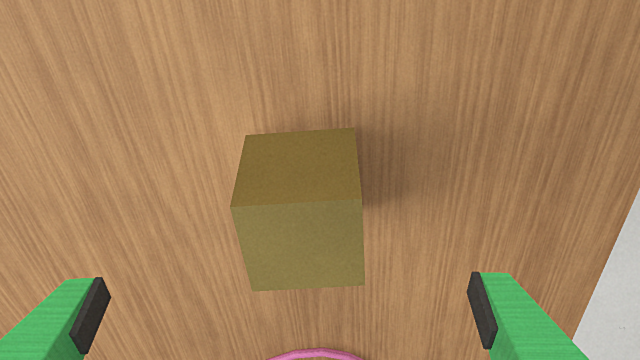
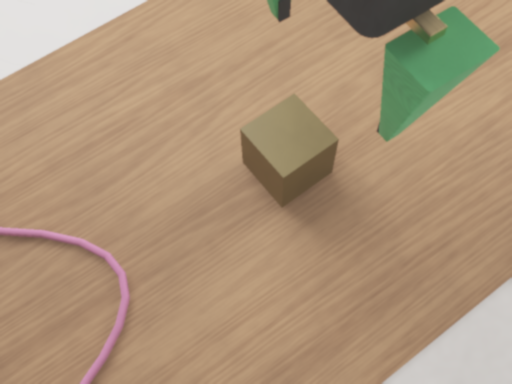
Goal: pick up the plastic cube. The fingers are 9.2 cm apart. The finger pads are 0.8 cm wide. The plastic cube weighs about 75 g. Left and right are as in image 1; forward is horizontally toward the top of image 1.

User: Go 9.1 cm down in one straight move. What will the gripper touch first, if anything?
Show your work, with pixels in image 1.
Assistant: Path of the gripper's tip: [287, 283] to [298, 105]
Height above the table: 8.3 cm to -0.8 cm
After 8.4 cm, a finger hits the table at [178, 109].
Answer: The table
